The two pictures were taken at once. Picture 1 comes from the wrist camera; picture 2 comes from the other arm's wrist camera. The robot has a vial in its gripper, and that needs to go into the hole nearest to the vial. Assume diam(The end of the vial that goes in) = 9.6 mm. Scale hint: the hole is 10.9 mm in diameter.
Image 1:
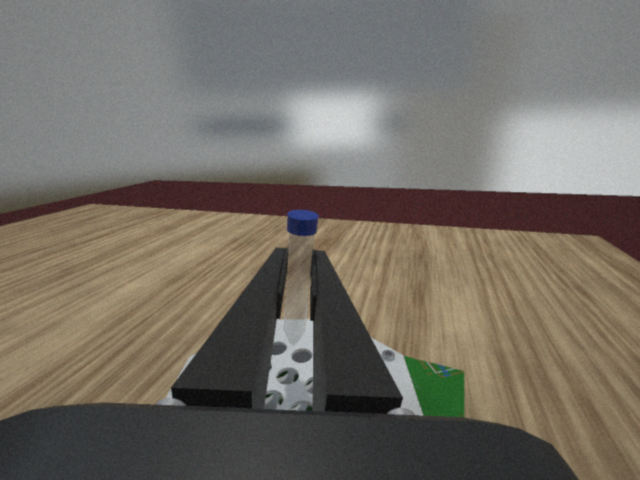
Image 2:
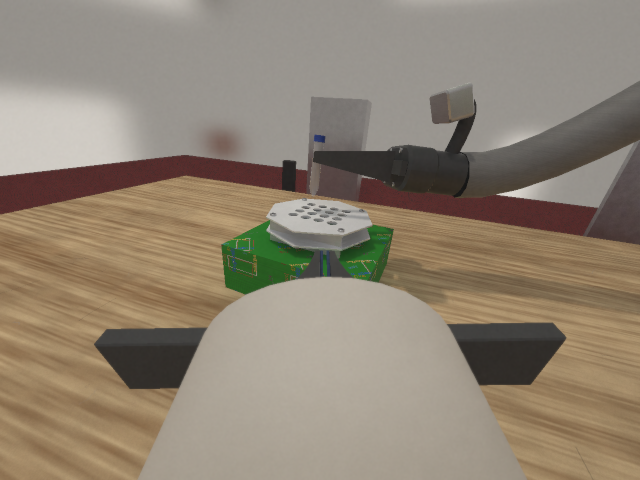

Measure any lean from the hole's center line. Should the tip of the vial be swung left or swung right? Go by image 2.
It should be swung right.
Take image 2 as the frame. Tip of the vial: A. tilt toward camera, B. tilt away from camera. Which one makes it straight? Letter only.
B
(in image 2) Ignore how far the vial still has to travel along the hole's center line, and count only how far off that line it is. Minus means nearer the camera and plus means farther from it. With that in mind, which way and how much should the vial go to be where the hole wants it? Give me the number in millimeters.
-3.7 mm
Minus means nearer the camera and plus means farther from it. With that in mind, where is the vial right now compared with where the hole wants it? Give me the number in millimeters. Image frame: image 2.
+3.7 mm
